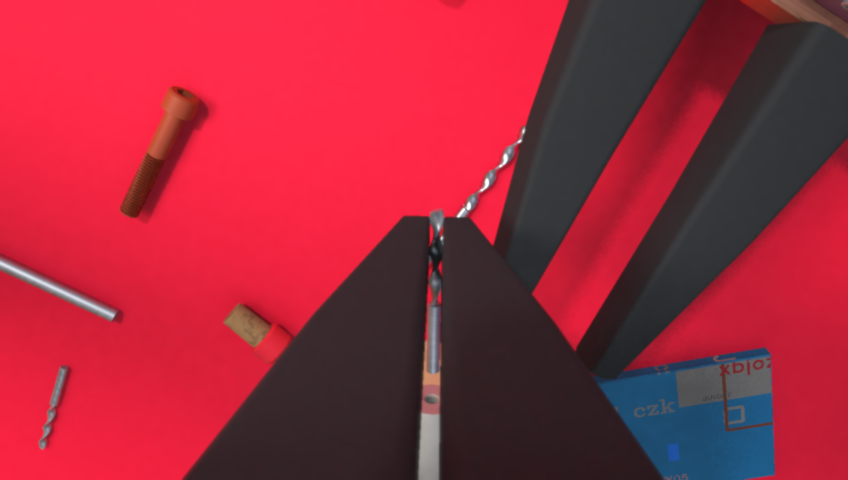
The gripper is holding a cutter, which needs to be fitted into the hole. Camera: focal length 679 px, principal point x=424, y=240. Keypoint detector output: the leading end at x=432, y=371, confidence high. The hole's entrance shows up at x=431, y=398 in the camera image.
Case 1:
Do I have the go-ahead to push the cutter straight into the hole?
Yes. It's lined up and straight, so guide it straight in.
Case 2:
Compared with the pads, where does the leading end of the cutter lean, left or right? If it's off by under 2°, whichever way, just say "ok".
ok
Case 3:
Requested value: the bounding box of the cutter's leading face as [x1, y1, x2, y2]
[426, 367, 439, 374]
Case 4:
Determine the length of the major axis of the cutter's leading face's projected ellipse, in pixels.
13 px
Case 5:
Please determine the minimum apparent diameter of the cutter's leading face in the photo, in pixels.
7 px
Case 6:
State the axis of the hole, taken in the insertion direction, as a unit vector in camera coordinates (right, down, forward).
[-0.02, 0.92, 0.38]
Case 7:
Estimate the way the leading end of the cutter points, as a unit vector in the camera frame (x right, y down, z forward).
[-0.02, 0.92, 0.38]
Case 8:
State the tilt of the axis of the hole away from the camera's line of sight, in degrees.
54°
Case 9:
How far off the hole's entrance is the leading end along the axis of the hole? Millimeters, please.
9.8 mm
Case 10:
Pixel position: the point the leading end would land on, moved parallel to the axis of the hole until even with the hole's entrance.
x=432, y=398
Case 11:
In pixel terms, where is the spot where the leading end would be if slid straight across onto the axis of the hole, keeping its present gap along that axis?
x=432, y=371
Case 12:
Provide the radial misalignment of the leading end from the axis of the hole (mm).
0.0 mm
